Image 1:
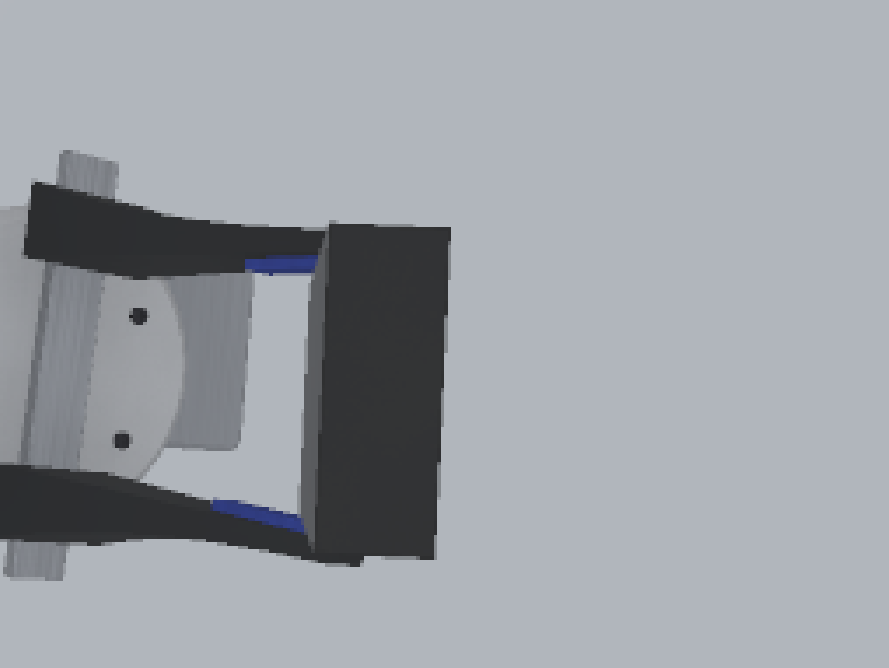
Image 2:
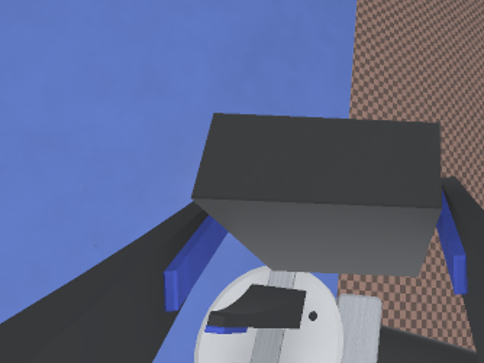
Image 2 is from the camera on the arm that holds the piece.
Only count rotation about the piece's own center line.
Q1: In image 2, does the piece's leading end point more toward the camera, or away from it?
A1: Away
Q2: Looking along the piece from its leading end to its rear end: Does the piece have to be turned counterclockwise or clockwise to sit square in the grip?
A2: Clockwise
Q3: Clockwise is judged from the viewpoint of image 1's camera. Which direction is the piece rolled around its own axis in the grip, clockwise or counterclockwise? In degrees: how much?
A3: Counterclockwise, 5 degrees
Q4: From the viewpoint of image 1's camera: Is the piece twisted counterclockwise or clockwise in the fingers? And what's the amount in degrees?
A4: Counterclockwise, 5 degrees
